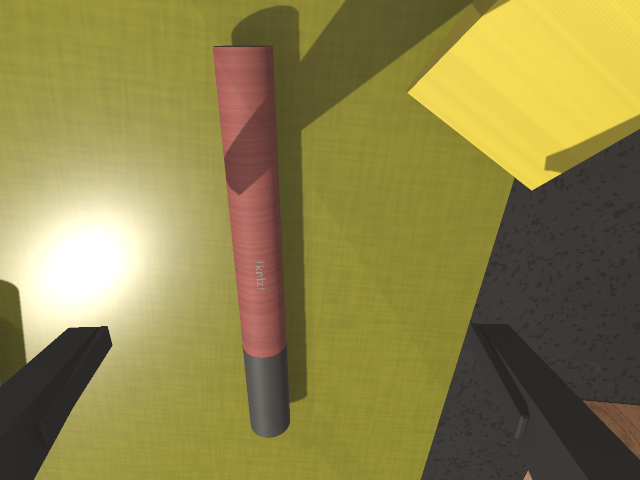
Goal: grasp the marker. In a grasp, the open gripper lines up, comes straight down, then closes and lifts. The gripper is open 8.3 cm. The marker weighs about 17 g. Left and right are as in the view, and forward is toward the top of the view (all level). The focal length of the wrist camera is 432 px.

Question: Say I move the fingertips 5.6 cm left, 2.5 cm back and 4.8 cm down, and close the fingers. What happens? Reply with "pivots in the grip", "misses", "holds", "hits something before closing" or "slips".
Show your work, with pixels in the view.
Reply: Open fingertips: [23, 306] and [257, 305]
Their height above the table: 0.6 cm
Way in: a finger hits the marker at [260, 326].
Answer: hits something before closing
